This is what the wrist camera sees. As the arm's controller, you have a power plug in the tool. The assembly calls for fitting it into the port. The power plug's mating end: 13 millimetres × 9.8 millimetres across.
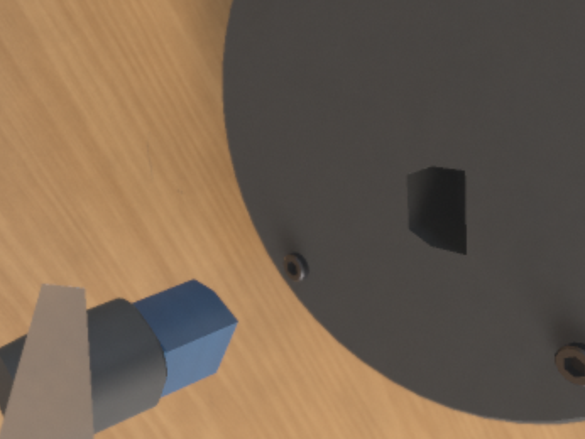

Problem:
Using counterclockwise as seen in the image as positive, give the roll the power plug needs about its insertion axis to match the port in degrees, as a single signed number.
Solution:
33
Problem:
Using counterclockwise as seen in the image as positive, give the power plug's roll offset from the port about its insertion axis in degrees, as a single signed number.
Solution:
-33
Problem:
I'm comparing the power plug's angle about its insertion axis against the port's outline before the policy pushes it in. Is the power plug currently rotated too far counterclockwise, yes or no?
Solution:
No.
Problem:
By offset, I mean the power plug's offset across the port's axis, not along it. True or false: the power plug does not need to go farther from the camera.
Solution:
True
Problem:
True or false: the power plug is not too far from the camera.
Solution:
False
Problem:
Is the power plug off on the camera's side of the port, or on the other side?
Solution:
the other side
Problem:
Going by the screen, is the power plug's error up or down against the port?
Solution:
The error is down on the screen.
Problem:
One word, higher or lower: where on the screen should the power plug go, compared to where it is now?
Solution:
higher
